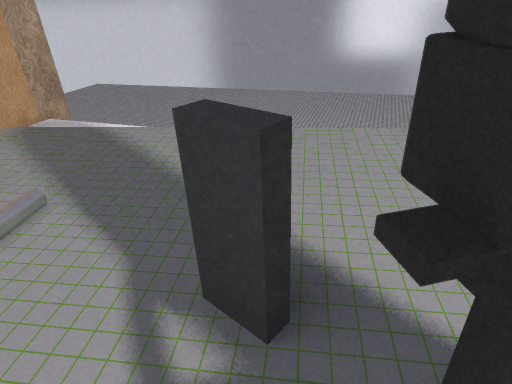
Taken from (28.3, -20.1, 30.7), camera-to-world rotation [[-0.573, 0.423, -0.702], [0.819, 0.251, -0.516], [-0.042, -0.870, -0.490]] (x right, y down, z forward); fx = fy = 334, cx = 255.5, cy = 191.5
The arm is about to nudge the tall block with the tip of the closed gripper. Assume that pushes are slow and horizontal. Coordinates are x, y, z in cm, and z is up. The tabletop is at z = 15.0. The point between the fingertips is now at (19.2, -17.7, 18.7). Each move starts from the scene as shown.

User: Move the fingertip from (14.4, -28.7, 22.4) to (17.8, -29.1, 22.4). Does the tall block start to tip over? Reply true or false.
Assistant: true

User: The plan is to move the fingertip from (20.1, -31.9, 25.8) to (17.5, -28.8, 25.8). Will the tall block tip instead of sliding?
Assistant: Yes
